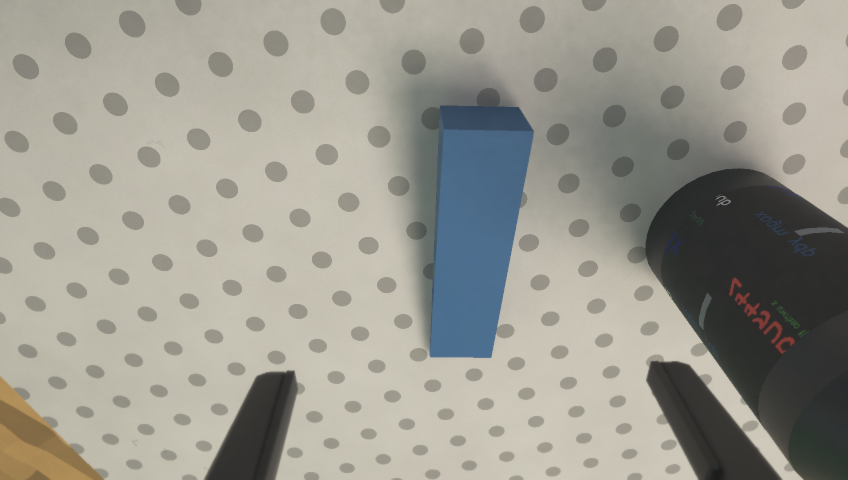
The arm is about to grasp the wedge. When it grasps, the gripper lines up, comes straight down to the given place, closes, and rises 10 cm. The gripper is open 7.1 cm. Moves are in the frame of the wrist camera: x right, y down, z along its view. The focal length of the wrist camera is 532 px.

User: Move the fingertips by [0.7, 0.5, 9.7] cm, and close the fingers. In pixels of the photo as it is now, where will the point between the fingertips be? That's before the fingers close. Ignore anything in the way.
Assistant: [467, 324]

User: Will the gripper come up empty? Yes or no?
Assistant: Yes
